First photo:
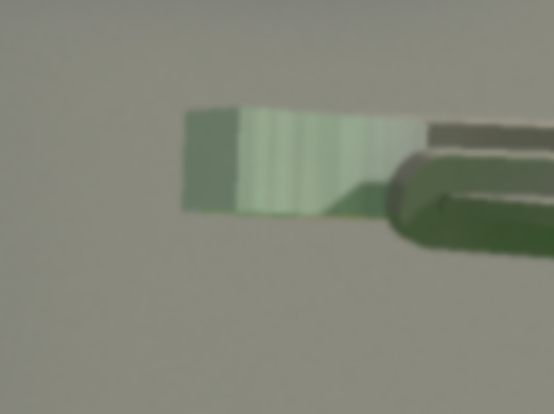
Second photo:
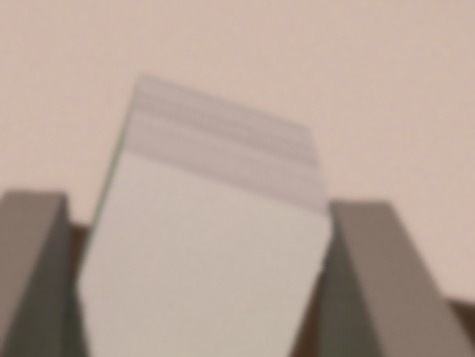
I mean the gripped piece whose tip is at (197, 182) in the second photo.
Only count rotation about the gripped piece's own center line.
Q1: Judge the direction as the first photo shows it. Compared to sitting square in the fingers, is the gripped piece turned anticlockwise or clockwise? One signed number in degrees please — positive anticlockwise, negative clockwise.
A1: 16.5
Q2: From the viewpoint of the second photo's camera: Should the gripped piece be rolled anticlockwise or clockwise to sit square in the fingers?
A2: Anticlockwise
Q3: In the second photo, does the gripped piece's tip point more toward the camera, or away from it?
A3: Away
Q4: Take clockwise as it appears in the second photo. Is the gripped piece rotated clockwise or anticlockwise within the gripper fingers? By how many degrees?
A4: Clockwise, 16.5°
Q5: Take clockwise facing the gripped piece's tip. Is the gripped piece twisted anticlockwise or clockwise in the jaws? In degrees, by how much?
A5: Anticlockwise, 16.5°
